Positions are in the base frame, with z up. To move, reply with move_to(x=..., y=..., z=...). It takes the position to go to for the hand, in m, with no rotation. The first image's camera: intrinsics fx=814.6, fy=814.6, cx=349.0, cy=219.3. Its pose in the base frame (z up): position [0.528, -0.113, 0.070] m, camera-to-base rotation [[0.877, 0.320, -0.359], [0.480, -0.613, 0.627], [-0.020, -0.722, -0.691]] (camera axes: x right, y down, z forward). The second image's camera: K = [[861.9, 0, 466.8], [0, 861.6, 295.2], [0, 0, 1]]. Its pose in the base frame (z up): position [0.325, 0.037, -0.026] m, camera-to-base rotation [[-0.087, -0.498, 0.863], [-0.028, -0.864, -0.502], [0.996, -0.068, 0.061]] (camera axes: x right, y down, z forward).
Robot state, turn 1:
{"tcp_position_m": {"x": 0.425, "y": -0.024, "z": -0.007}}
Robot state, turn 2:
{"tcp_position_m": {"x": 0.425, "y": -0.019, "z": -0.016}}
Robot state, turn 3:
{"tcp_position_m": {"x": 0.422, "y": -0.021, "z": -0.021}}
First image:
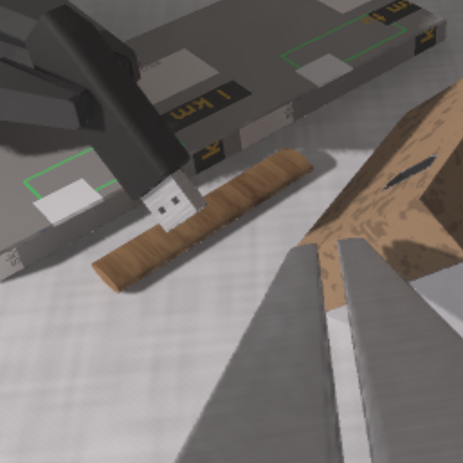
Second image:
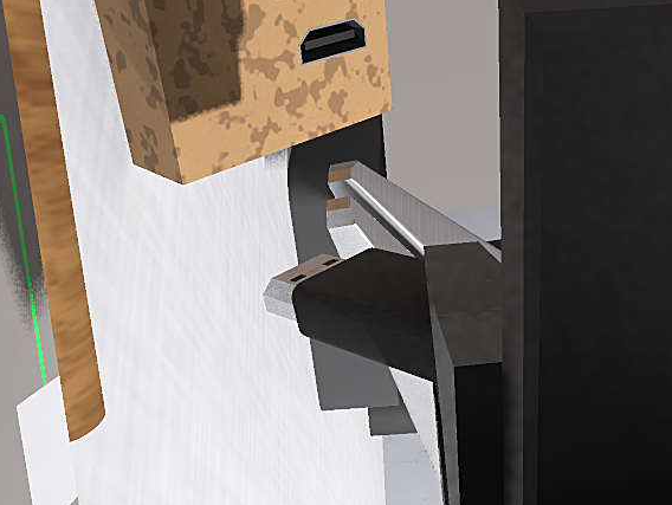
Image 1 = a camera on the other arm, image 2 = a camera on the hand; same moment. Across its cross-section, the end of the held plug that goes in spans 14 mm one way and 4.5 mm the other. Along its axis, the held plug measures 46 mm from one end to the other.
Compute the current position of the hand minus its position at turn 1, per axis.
{"x": -0.003, "y": 0.003, "z": -0.014}
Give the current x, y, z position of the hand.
{"x": 0.422, "y": -0.021, "z": -0.021}
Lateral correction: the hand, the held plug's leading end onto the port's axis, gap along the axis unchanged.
move_to(x=0.443, y=0.006, z=0.000)
